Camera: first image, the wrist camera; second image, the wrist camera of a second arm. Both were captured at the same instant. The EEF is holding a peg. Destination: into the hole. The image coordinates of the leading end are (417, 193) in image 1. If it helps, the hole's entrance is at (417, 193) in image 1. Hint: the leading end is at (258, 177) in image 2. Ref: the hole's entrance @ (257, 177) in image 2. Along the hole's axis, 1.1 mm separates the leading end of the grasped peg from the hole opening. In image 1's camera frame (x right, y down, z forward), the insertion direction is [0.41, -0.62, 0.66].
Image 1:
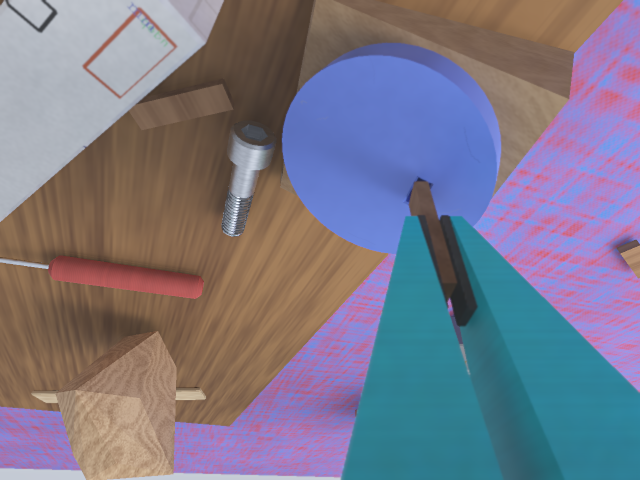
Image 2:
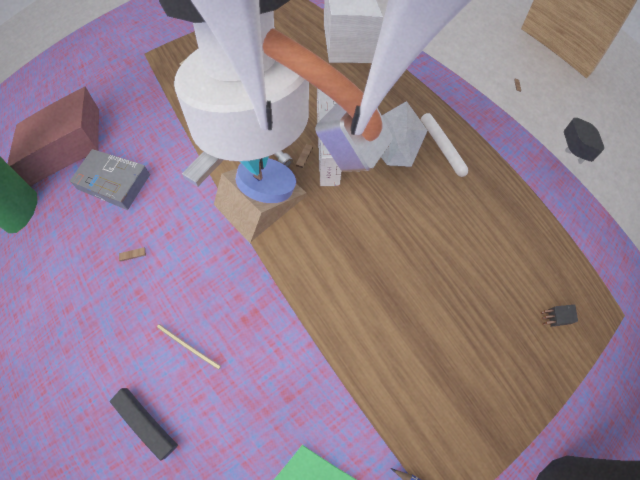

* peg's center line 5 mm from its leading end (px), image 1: (421, 209)
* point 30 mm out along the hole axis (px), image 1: (376, 286)
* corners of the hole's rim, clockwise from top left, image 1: (417, 178), (431, 184), (417, 207), (404, 201)
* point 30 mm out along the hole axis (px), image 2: (266, 147)
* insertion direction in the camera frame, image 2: [-0.34, 0.66, 0.68]
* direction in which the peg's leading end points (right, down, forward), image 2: [-0.03, 0.44, 0.90]
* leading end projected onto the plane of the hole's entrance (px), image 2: (258, 178)
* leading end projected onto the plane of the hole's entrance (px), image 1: (419, 190)

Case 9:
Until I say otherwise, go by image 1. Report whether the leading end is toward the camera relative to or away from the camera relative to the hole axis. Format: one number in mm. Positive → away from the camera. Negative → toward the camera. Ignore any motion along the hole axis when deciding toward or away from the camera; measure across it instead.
-0.8

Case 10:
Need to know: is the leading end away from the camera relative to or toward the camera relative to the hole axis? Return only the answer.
toward

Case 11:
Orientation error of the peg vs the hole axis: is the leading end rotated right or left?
left

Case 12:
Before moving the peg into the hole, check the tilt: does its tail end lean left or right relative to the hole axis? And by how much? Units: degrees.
right, 25 degrees

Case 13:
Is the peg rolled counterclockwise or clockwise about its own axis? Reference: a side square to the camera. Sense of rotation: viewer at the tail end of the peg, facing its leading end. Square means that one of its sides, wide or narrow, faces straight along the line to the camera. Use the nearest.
clockwise

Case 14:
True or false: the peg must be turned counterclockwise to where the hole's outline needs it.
False

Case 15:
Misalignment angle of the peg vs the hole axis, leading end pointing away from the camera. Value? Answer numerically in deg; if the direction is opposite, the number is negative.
-3

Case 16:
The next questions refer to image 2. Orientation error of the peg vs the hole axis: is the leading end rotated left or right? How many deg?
right, 16 degrees

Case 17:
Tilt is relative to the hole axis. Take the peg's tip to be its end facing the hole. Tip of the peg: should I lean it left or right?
Left.
